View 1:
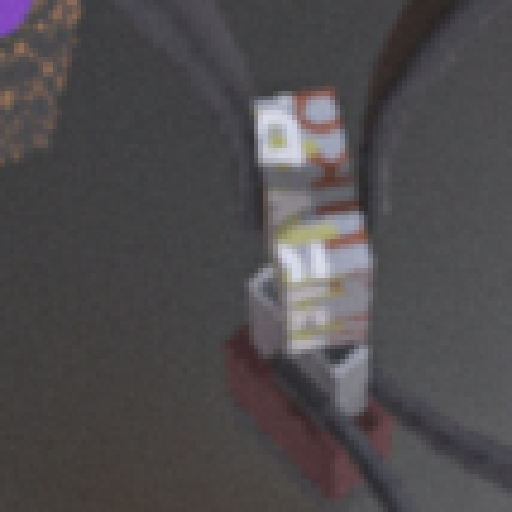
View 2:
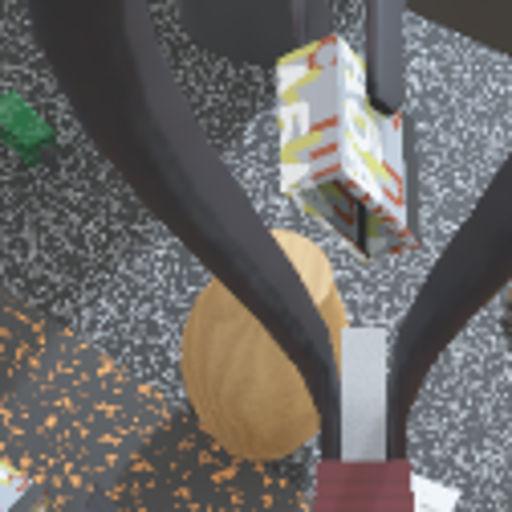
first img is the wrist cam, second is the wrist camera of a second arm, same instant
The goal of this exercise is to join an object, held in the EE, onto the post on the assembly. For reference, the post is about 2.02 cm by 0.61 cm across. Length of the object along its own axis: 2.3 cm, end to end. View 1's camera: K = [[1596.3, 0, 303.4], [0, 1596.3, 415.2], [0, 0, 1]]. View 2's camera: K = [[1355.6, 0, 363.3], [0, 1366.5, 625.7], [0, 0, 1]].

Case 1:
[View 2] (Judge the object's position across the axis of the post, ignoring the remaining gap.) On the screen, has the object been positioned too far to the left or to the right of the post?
It has been positioned too far to the left.
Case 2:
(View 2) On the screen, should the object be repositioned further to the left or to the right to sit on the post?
It should be repositioned further to the right.
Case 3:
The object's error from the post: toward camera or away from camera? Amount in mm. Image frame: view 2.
Toward camera, 2.2 mm.
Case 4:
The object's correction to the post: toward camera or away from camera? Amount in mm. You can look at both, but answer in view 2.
Away from camera, 2.2 mm.
